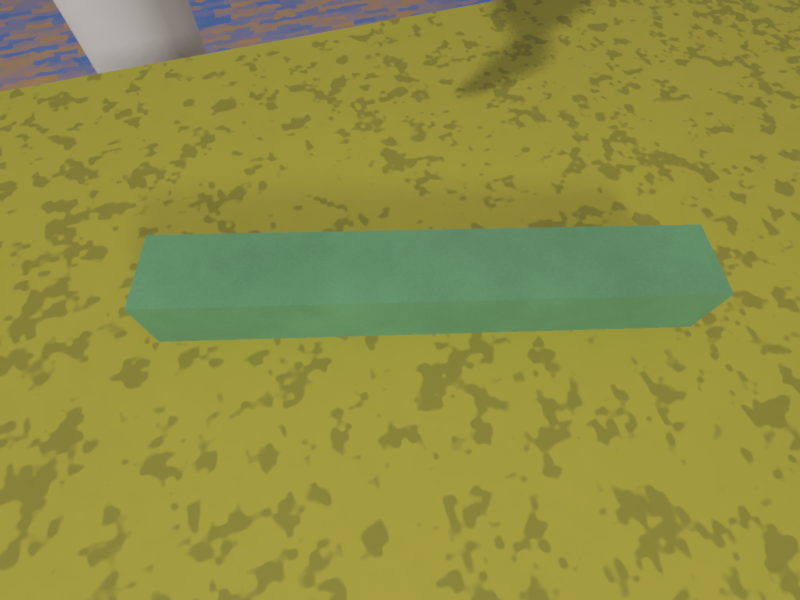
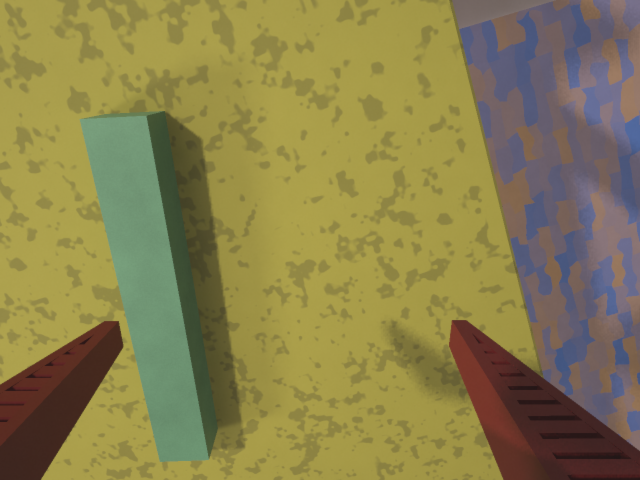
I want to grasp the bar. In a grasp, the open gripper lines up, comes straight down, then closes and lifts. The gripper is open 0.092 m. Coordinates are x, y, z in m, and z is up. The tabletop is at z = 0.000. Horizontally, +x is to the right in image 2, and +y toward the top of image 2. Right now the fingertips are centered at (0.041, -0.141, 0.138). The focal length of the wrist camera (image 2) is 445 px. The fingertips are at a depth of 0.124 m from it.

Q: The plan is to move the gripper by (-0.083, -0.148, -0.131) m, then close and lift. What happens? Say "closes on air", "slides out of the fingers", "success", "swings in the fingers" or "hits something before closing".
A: success

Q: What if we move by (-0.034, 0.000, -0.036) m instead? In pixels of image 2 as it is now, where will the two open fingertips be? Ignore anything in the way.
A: (68, 277) and (326, 276)

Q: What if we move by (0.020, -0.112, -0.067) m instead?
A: (249, 449) and (430, 449)
